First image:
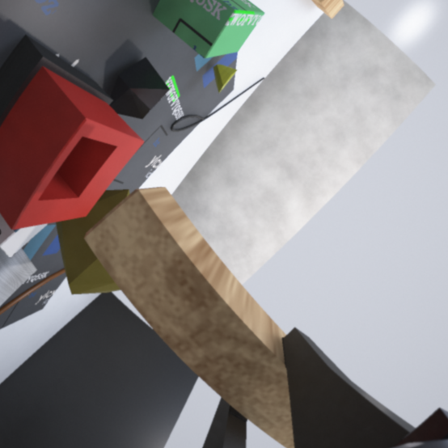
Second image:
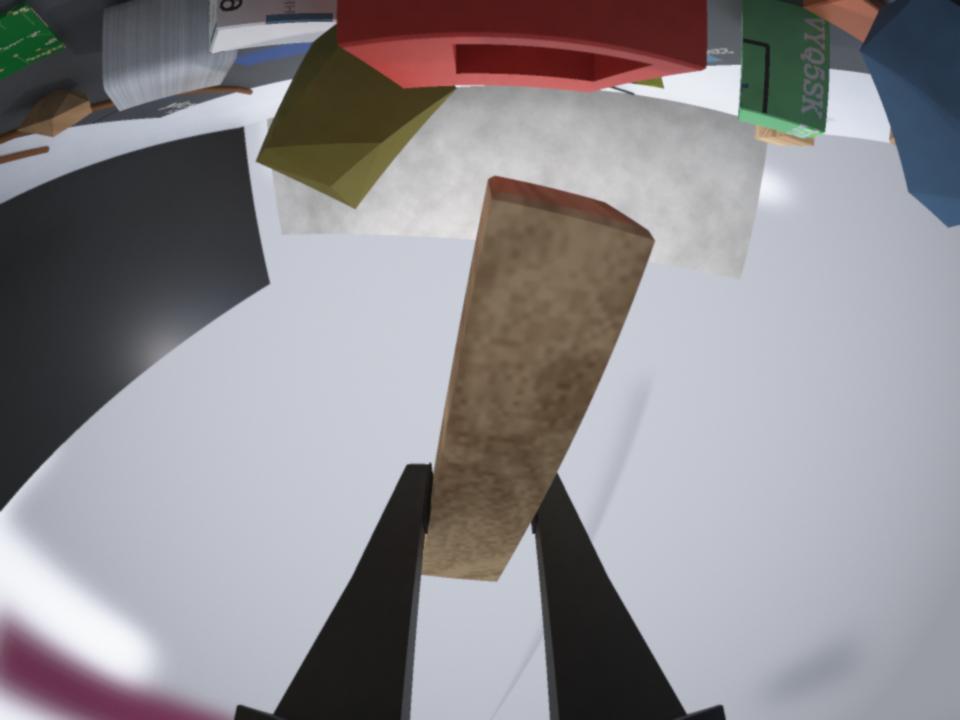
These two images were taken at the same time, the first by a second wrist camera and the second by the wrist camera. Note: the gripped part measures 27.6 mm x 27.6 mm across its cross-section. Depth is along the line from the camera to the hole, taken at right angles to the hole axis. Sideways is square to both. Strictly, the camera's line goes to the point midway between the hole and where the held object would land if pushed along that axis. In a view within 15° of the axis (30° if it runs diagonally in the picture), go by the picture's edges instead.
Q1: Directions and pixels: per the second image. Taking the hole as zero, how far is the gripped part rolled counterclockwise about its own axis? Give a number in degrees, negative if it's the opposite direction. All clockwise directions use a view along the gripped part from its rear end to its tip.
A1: 2

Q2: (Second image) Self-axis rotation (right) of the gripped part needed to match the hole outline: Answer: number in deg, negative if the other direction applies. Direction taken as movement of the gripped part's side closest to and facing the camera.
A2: 2

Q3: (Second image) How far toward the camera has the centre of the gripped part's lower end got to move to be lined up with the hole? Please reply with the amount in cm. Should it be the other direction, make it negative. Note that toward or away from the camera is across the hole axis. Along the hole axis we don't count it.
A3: -0.18

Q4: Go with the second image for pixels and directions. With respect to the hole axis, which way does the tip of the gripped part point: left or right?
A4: Right

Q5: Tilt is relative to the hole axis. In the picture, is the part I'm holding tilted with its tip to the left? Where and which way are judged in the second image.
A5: No

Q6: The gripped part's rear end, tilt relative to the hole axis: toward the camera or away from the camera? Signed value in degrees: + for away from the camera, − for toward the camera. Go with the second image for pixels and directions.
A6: -2

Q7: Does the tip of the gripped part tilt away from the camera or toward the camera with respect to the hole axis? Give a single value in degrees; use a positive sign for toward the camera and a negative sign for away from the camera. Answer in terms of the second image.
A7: -2
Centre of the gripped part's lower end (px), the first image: (125, 208)
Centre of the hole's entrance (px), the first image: (79, 171)
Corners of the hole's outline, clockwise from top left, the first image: (82, 136), (117, 146), (78, 197), (37, 200)
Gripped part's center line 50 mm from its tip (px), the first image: (209, 316)
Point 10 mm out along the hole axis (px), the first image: (94, 188)
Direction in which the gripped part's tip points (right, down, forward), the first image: [-0.61, -0.79, -0.01]
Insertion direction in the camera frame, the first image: [-0.75, -0.67, -0.03]
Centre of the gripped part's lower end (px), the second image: (563, 197)
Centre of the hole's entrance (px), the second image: (539, 64)
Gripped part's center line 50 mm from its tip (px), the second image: (505, 403)
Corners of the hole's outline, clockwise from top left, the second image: (452, 44), (654, 64), (593, 81), (456, 73)
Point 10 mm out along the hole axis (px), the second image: (538, 114)
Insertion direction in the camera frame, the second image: [0.00, -0.83, -0.56]
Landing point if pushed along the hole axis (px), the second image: (569, 64)
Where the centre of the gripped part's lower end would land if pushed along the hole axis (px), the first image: (82, 161)
